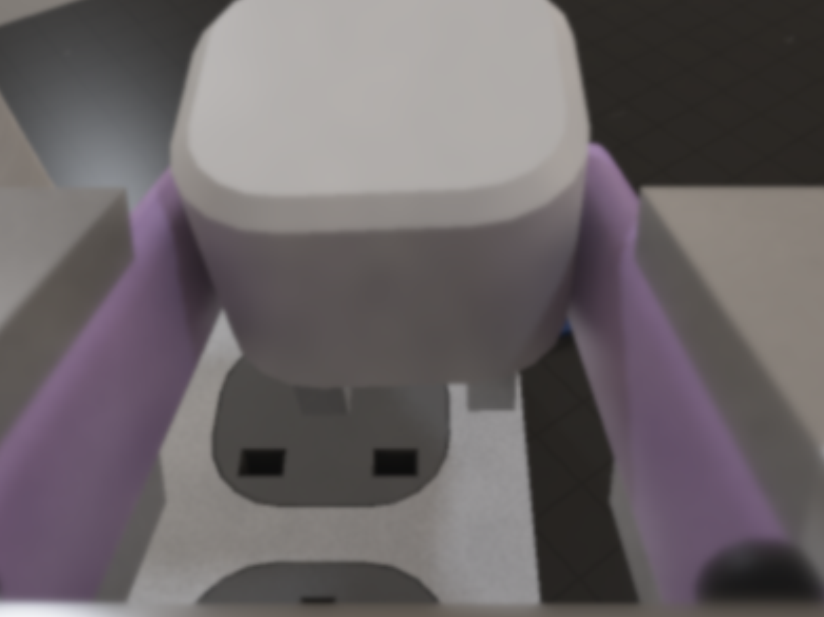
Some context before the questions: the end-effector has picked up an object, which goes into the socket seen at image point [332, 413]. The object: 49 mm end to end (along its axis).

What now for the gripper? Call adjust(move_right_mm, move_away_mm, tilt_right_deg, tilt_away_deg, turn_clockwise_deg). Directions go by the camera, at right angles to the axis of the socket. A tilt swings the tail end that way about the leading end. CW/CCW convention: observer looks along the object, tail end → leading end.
adjust(-12.5, 9.7, 4, 4, 0)
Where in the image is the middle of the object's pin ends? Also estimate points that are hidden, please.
[408, 342]
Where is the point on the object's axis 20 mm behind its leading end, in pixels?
[398, 253]
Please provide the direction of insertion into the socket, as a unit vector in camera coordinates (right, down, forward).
[0.00, 0.70, 0.72]
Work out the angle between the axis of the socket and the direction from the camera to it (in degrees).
34
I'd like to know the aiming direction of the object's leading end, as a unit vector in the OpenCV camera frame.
[0.05, 0.64, 0.77]
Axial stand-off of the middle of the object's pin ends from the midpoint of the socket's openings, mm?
31.0 mm
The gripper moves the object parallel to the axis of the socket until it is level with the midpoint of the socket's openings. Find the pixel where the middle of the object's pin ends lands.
[410, 457]
